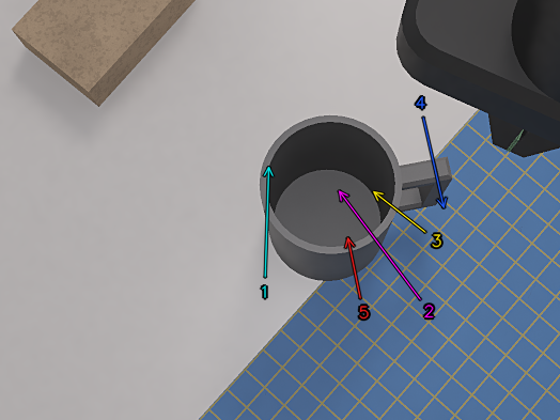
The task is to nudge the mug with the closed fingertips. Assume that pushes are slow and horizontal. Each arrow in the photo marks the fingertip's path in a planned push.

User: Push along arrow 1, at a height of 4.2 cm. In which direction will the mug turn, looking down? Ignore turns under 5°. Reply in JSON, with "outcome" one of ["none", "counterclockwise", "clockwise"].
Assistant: {"outcome": "clockwise"}
